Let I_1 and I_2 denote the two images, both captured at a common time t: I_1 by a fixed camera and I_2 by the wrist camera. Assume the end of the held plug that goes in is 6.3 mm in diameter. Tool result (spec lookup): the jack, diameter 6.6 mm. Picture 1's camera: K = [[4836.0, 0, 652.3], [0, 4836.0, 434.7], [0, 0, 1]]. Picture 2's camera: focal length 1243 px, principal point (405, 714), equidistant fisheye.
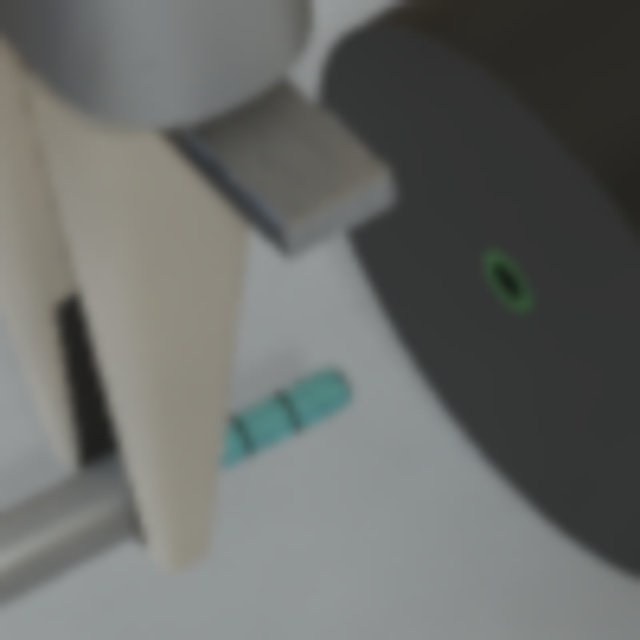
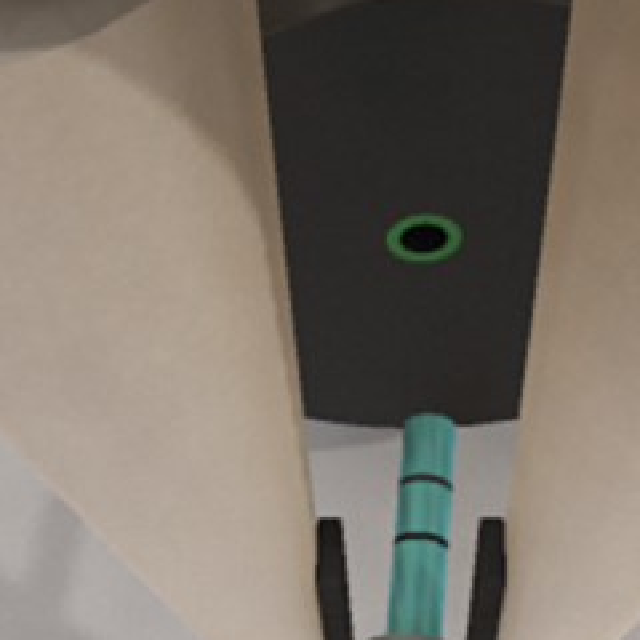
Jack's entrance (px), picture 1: (507, 281)
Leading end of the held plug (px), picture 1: (344, 383)
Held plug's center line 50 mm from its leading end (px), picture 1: (28, 545)
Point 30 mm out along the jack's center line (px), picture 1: (341, 392)
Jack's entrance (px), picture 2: (424, 238)
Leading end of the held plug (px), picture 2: (430, 421)
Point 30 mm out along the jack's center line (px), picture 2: (439, 431)
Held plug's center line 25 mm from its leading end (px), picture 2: (415, 611)
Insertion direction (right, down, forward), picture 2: [-0.06, -0.95, 0.30]
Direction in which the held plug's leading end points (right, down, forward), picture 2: [0.08, -0.95, 0.31]
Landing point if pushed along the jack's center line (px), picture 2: (416, 238)
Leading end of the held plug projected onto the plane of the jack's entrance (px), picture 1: (502, 276)
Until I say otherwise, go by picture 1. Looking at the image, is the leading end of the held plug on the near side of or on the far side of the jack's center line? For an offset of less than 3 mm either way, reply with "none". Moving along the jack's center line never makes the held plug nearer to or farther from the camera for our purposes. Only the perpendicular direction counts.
none
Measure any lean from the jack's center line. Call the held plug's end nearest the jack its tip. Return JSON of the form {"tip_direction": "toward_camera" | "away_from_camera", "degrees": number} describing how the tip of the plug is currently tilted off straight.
{"tip_direction": "toward_camera", "degrees": 4}
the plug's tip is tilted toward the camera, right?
yes
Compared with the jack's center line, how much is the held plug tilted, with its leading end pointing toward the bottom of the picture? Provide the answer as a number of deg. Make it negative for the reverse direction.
6
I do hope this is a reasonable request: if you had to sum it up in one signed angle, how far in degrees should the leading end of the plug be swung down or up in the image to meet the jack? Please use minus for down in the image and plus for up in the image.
+6°
